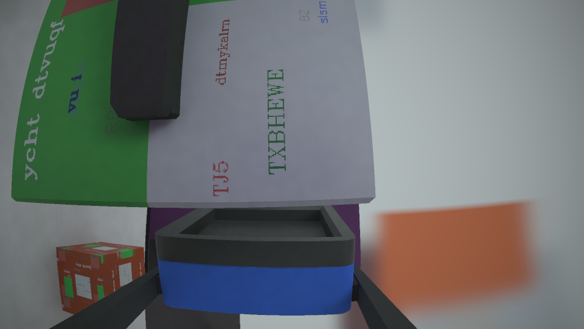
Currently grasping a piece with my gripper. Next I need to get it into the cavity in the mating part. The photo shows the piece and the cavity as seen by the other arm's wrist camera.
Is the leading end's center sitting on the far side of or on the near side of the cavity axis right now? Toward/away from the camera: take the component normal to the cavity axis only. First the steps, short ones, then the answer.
Leading end at (204, 205), cavity at (260, 217)
Gap along the axis ≈ 17.3 mm
Pushed straight in, it lands at (209, 275)
Its miss has a component of 52.1 px to the near side
Scale that way ≈ 0.79 px/mm
Offset = 52.1 / 0.79 = 65.9 mm
So: Near side

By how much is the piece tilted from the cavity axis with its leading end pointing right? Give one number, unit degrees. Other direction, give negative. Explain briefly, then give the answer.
Leading end at (204, 205)
30 mm back along its center line: (207, 80)
If it were straight, that would be at (206, 73)
The difference has a component of 0.4 px left
At about 4.13 px/mm, that's 0.4 / 4.13 = 0.1 mm
Its tail end leans asin(0.1 / 30) = 0° that way
So: 0

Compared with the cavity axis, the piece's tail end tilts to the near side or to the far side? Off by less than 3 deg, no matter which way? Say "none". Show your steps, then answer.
If it were straight, the piece would be seen about 80° from end-on
It's seen about 89° from end-on
Its tail end leans 89 - 80 = 9° to the far side, so its leading end points to the near side
So: Far side

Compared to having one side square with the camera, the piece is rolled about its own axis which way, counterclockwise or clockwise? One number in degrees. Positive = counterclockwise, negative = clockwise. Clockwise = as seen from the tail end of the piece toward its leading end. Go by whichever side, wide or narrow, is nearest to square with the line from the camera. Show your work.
Across its leading end, its midline runs from (102, 203) to (333, 202)
Square to the camera, that would run from (86, 203) to (323, 202)
So it's rolled about 17° clockwise
So: -17

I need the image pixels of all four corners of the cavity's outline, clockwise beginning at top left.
(173, 231), (214, 205), (319, 206), (335, 235)

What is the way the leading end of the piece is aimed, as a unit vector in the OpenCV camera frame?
[0.03, 0.99, -0.12]

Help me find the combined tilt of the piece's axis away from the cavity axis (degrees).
9
